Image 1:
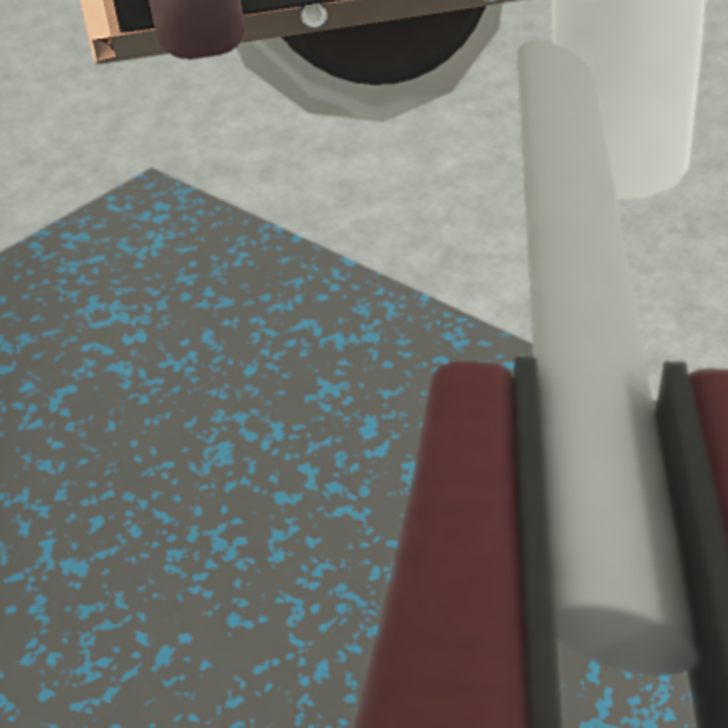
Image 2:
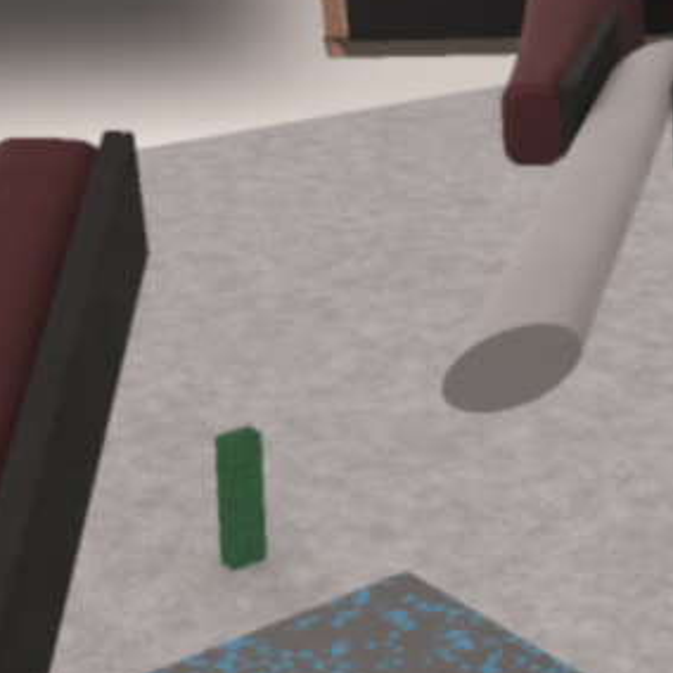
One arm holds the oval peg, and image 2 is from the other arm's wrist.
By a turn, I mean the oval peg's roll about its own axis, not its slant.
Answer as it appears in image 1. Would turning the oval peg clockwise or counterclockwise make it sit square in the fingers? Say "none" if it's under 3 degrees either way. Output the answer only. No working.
Counterclockwise
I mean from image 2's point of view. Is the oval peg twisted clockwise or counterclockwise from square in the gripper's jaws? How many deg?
Counterclockwise, 26 degrees
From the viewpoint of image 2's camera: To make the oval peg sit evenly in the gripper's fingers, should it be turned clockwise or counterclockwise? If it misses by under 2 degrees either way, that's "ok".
Clockwise
